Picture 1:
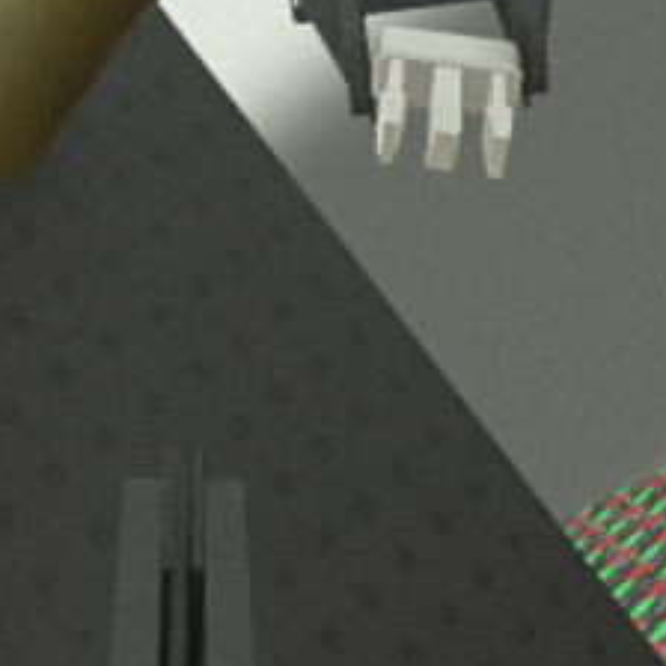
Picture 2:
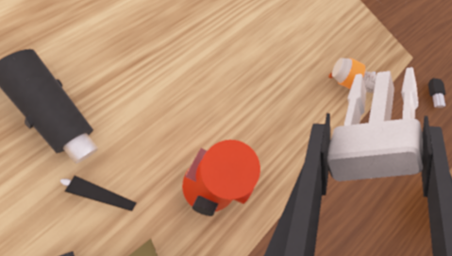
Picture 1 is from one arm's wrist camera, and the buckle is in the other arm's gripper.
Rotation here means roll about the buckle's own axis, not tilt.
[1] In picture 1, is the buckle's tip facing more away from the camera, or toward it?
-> toward

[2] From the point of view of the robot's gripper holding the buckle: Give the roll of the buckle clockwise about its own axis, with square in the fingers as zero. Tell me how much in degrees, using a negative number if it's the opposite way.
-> -13.8

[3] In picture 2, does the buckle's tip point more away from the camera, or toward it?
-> away

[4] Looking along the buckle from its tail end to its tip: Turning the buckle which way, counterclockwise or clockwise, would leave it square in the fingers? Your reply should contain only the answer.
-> clockwise
